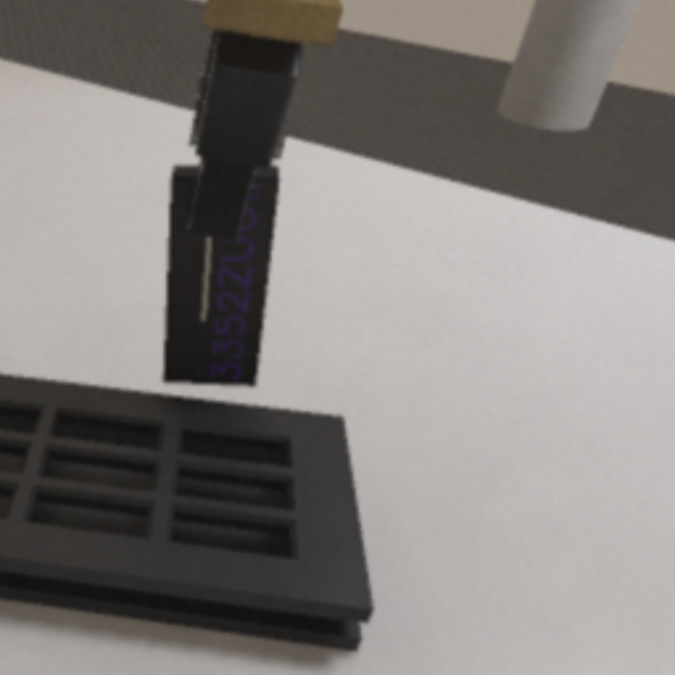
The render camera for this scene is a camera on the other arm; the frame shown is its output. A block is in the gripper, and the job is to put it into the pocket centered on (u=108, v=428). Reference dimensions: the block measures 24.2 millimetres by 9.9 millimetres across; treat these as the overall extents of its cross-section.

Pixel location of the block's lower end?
(209, 377)

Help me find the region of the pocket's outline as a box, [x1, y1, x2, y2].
[53, 410, 161, 447]

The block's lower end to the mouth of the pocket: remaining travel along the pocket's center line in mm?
1 mm

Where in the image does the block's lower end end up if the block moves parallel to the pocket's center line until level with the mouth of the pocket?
(208, 381)

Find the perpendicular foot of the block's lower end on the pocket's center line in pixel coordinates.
(108, 424)

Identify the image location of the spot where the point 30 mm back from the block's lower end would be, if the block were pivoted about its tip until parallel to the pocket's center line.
(228, 268)

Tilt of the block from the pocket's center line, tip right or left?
Right

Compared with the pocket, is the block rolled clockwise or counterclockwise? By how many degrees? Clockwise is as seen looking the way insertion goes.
0°

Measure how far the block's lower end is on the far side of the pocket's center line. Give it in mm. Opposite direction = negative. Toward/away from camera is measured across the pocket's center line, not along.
+28

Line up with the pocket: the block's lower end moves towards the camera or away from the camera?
Towards

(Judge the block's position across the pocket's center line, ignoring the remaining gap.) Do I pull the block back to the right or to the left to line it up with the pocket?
left

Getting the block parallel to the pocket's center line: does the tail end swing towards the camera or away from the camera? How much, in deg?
Towards, 1°

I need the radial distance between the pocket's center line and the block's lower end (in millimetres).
37 mm
